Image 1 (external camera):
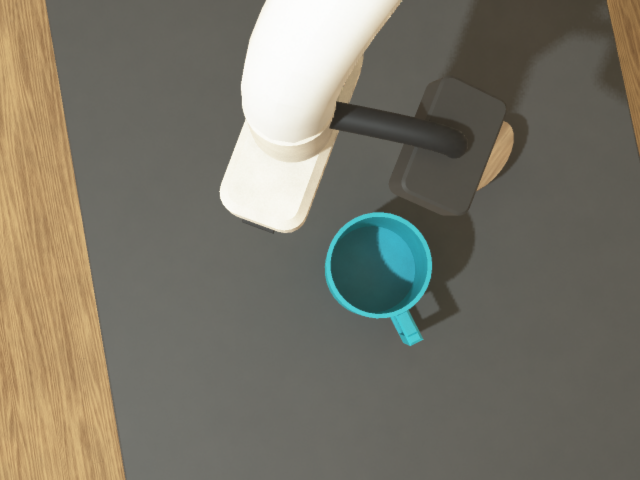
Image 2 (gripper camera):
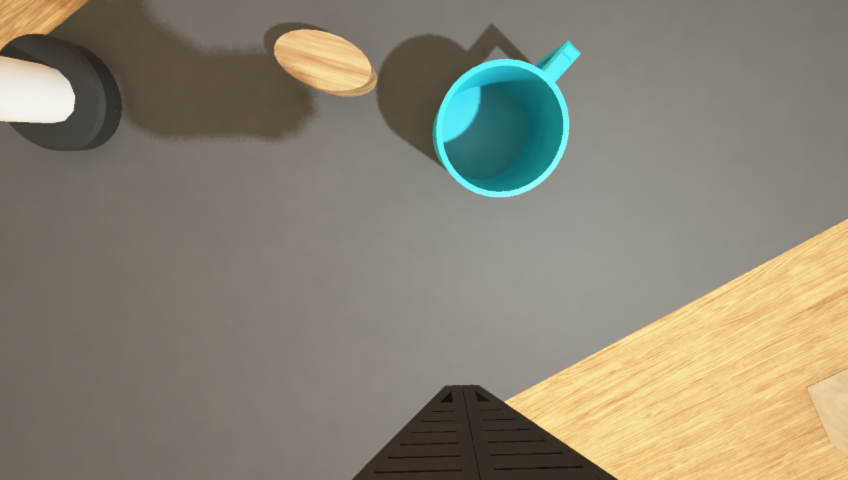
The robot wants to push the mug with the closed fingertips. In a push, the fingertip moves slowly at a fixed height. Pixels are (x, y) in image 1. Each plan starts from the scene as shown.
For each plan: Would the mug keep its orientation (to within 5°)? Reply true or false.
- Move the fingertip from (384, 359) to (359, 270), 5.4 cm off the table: false
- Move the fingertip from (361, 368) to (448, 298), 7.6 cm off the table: false
